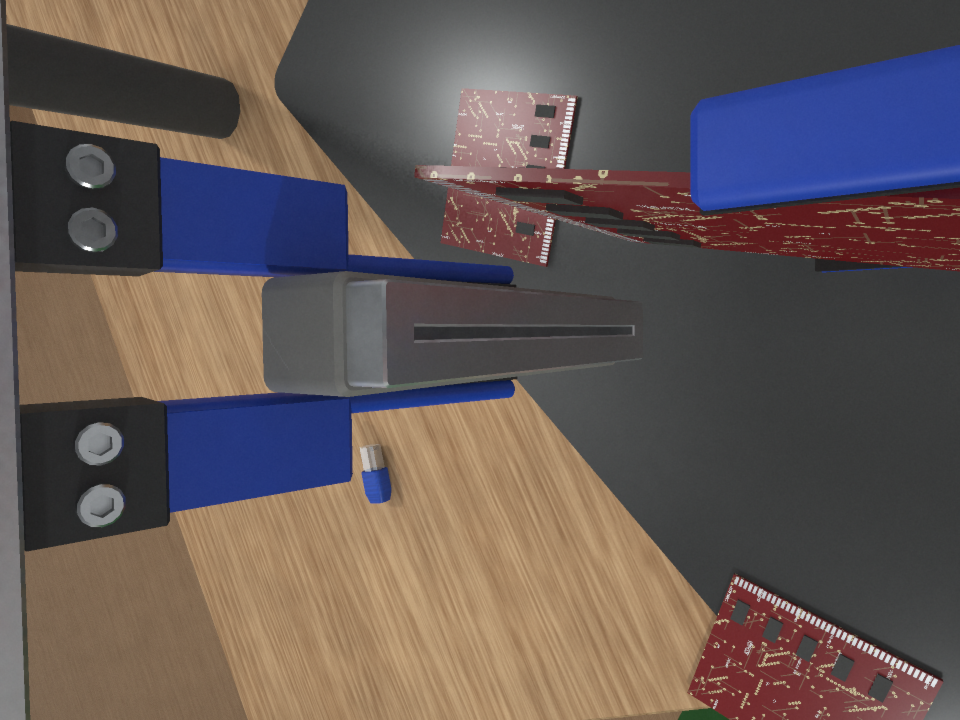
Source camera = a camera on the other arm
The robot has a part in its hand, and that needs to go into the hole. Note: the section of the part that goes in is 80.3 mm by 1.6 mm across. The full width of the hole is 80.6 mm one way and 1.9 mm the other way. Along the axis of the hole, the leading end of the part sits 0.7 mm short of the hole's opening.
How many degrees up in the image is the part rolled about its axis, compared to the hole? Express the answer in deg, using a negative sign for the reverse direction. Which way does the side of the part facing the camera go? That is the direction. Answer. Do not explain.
0
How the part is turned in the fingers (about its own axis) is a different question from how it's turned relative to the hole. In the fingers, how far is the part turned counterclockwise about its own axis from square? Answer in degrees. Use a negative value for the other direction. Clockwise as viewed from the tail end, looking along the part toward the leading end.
0
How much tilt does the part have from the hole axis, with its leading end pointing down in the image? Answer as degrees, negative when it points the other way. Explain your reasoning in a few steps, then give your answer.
Leading end at (553, 214)
50 mm back along its center line: (859, 235)
If it were straight, that would be at (865, 173)
The difference has a component of 61.4 px down in the image
At about 7.13 px/mm, that's 61.4 / 7.13 = 8.6 mm
Its tail end leans asin(8.6 / 50) = 10° that way, so its leading end points up in the image
=> -10
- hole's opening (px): (554, 331)
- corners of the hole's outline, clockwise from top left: (422, 326), (631, 326), (631, 334), (422, 340)
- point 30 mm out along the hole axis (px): (718, 329)
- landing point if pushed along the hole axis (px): (549, 214)
